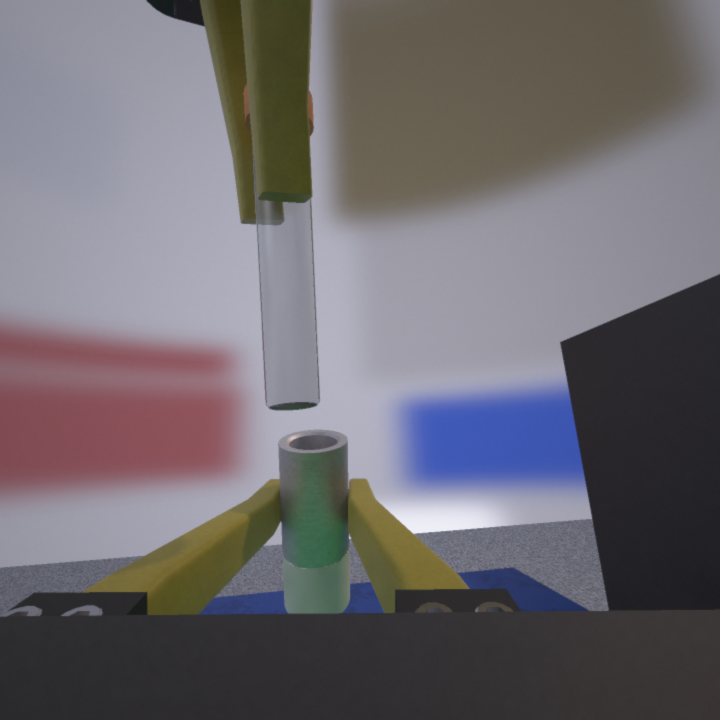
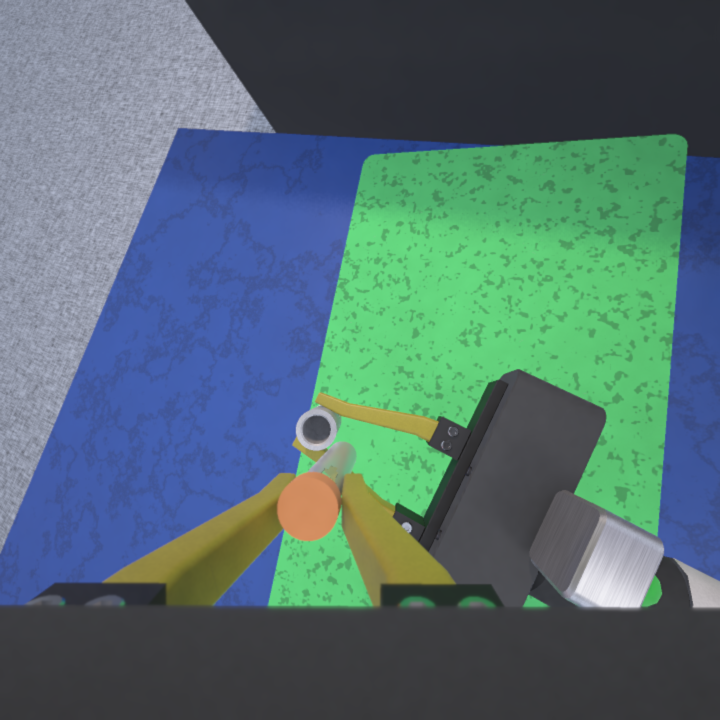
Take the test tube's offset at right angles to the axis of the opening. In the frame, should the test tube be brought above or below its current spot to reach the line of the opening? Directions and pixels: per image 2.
Above

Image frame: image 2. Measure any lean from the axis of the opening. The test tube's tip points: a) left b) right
b

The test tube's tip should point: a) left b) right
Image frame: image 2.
a

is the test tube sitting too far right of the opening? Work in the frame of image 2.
yes
